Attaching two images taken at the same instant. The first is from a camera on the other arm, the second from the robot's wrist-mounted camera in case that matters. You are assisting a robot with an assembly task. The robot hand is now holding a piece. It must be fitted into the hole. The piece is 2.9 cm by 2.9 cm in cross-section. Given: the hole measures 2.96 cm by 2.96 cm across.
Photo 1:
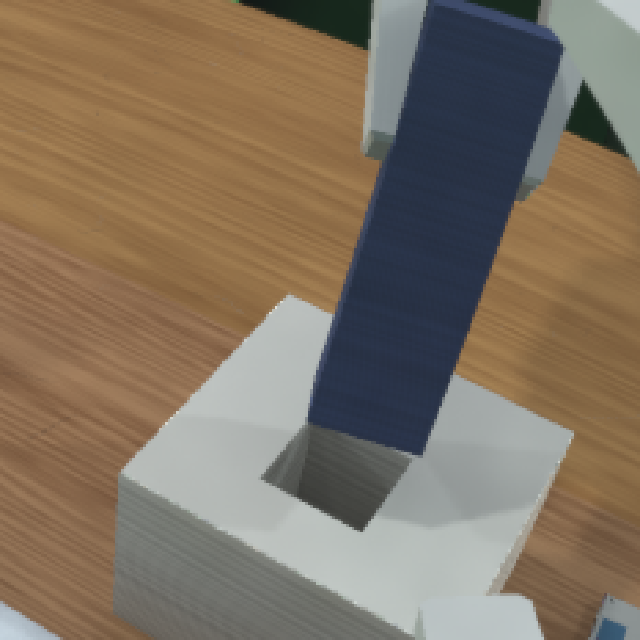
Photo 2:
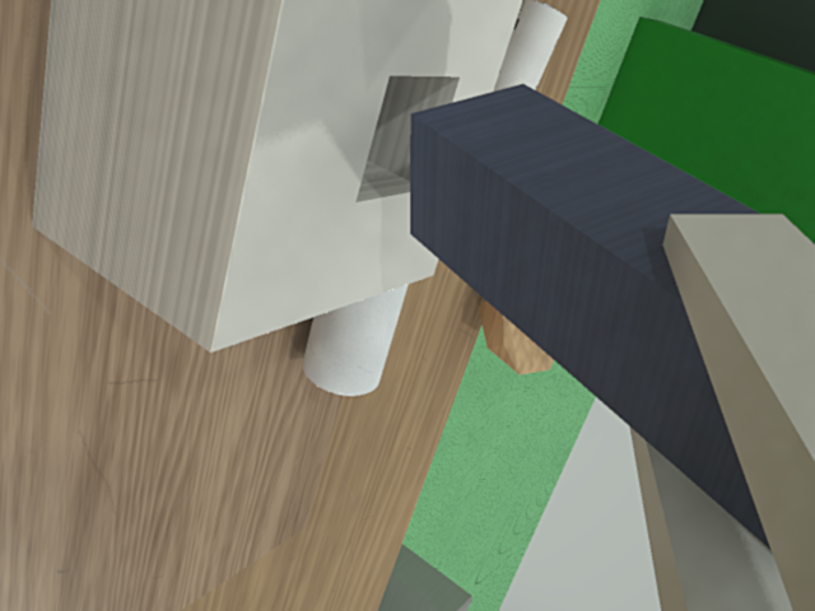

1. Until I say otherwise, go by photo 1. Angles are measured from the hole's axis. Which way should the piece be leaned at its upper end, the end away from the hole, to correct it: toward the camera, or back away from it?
Toward the camera
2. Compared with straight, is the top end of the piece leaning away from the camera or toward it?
Away
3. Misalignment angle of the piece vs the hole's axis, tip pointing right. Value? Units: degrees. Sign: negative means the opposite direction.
-4
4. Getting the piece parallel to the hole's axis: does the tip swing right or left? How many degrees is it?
4 degrees right
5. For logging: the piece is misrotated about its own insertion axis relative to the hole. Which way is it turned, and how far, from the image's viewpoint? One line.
counterclockwise 20 degrees
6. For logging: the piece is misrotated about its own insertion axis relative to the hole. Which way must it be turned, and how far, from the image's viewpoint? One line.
clockwise 20 degrees
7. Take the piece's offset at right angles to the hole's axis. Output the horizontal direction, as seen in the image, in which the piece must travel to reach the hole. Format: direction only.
left
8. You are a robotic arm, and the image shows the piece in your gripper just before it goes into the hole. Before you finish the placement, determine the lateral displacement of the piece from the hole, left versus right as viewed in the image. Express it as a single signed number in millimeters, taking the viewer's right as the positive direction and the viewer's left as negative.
+3 mm
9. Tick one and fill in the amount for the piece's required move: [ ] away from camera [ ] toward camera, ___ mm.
Toward camera, 4 mm
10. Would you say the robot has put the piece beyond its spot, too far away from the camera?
Yes
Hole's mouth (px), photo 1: [338, 469]
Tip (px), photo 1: [366, 413]
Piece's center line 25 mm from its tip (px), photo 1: [397, 323]
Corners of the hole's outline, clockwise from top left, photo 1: [315, 410], [412, 459], [361, 533], [259, 478]
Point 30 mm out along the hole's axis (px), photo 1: [358, 386]
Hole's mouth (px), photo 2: [409, 137]
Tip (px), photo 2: [465, 159]
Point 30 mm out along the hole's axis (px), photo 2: [515, 187]
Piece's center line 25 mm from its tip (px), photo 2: [537, 210]
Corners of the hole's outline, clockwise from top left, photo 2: [389, 75], [460, 76], [425, 189], [355, 202]
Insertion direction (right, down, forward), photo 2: [-0.78, -0.46, 0.43]
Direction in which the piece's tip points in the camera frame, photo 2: [-0.53, -0.52, 0.67]
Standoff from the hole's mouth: 18 mm
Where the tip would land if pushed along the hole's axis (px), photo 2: [401, 129]
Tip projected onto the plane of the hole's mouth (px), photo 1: [353, 462]
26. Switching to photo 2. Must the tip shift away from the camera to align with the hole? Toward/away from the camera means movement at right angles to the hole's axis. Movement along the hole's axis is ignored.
Yes
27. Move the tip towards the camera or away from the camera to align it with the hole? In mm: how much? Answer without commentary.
5 mm away
